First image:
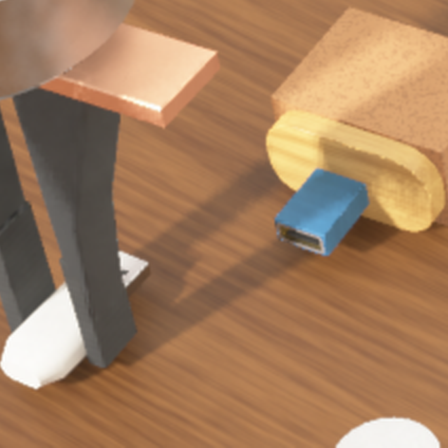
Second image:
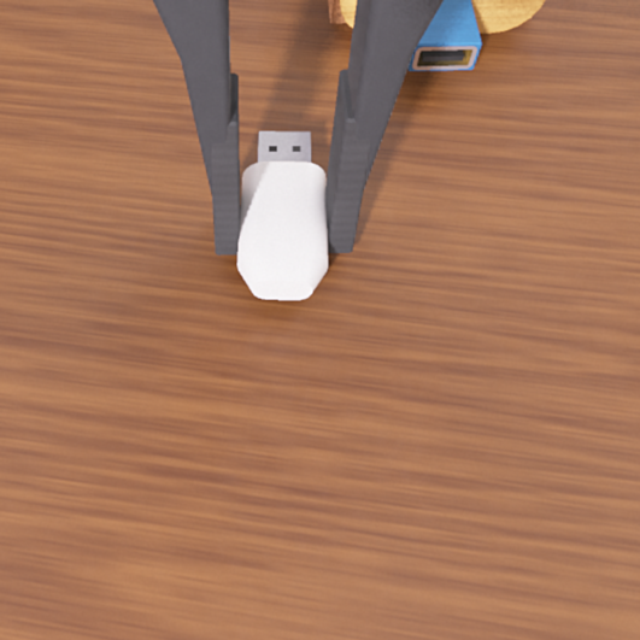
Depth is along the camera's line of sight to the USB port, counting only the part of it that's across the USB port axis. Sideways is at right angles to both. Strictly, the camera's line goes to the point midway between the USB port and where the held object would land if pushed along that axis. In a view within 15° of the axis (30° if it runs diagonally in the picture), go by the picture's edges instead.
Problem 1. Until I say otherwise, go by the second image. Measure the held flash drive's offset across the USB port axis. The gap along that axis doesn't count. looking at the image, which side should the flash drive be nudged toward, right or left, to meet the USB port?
right
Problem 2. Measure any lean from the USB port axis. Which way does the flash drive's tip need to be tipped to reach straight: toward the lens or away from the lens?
Toward the lens, by 2°.
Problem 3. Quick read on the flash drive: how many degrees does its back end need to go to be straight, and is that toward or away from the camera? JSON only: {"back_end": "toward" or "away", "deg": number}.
{"back_end": "away", "deg": 2}
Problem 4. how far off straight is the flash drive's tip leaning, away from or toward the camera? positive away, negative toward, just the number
+2°
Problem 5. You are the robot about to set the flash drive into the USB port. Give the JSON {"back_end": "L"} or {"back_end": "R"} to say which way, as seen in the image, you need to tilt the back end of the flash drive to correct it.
{"back_end": "R"}
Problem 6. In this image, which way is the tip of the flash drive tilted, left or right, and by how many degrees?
Right, 2 degrees
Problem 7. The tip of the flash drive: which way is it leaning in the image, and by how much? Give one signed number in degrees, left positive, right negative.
-2°
